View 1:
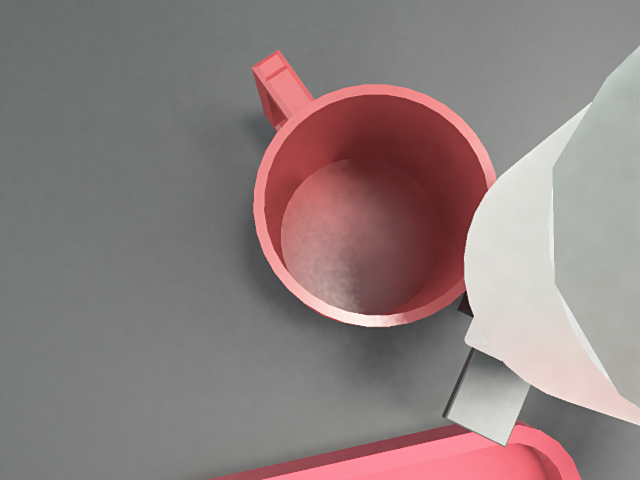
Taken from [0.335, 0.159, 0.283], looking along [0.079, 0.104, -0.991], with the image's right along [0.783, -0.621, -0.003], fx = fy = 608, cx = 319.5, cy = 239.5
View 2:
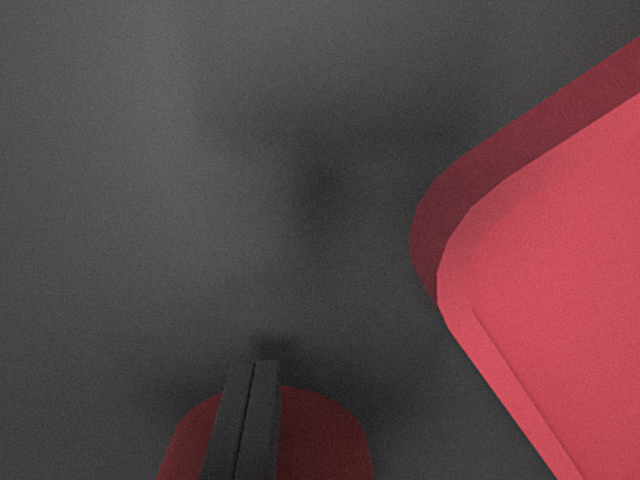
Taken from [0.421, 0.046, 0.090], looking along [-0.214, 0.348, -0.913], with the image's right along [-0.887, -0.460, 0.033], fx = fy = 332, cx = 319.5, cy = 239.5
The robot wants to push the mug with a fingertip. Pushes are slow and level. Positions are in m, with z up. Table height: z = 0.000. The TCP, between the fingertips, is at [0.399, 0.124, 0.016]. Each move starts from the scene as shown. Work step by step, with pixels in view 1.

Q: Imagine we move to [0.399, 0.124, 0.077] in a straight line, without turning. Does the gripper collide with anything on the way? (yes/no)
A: Path of the gripper's tip: [485, 290] to [534, 281]
Height above the table: 0.016 m to 0.077 m
Nothing is in the way.
Answer: no

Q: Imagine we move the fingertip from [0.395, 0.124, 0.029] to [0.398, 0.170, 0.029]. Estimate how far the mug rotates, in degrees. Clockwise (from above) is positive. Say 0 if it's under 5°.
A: Center of mass: [357, 213]
Path: [486, 295] to [421, 206]
Looking along the push, its line passes 0.025 m right of the center of mass.
Pushing on the right turns it counterclockwise.
Answer: -20
